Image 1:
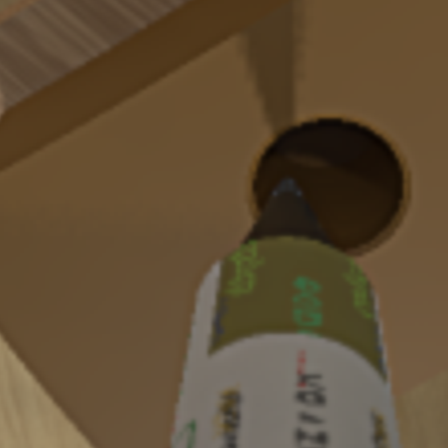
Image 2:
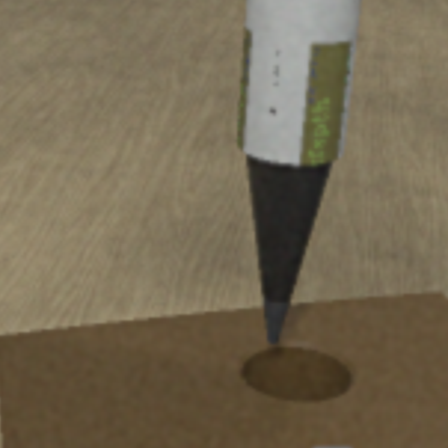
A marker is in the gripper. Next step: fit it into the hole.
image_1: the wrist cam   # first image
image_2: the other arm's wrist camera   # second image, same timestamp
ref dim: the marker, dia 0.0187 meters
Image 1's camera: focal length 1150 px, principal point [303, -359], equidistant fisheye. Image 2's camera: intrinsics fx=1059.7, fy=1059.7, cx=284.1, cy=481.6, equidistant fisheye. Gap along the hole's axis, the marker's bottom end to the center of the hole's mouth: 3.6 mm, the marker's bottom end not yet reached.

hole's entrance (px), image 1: [329, 189]
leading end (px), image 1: [287, 184]
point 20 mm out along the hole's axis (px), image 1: [334, 247]
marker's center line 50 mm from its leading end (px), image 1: [286, 365]
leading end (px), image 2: [272, 342]
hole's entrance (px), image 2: [297, 369]
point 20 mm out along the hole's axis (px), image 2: [307, 274]
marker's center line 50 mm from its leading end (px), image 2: [295, 88]
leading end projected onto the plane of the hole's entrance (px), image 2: [271, 358]
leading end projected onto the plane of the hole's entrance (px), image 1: [287, 175]
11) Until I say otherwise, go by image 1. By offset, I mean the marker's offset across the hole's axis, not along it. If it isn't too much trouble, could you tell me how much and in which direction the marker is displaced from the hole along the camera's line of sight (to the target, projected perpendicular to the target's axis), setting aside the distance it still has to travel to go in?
2.5 mm toward the camera
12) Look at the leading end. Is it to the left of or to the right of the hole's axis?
left
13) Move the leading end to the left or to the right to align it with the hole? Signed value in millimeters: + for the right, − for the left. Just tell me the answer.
5.6
